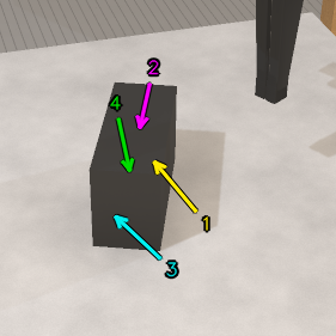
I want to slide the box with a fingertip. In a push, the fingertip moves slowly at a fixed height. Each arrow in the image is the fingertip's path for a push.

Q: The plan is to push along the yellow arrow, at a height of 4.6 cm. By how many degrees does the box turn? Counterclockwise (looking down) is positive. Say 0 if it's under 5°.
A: -17
